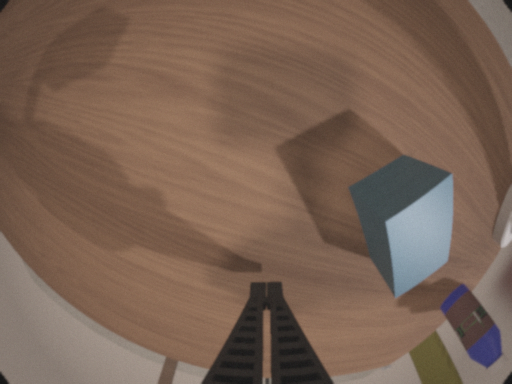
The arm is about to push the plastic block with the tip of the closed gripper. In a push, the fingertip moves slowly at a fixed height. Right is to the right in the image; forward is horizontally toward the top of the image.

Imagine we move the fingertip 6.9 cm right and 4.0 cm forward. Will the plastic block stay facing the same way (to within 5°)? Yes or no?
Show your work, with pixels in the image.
The push goes from (266, 285) to (393, 222).
In the image, it goes mostly right.
The center of mass is at (405, 227). Projected to the push's height, it's at (397, 220).
The push's line passes through the center of mass.
Pushing right, through the center of mass, slides it with almost no turn.
Answer: Yes
